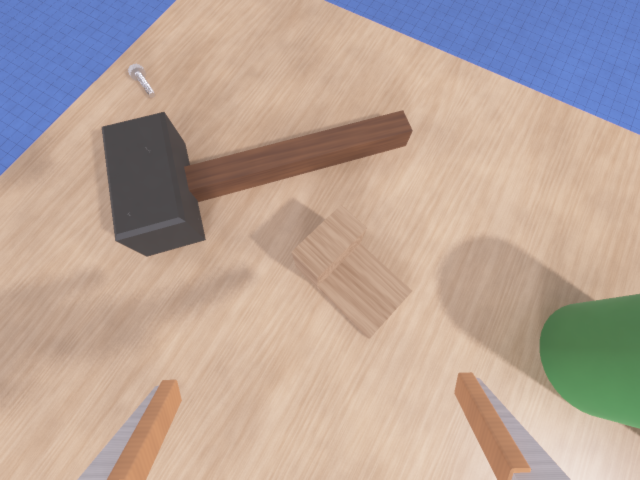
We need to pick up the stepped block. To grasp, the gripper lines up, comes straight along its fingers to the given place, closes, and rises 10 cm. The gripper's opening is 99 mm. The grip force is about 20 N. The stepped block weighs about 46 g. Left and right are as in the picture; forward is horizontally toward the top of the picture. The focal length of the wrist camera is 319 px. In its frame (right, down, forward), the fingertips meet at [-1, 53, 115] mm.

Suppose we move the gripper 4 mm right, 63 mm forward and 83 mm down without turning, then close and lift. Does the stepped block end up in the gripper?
No
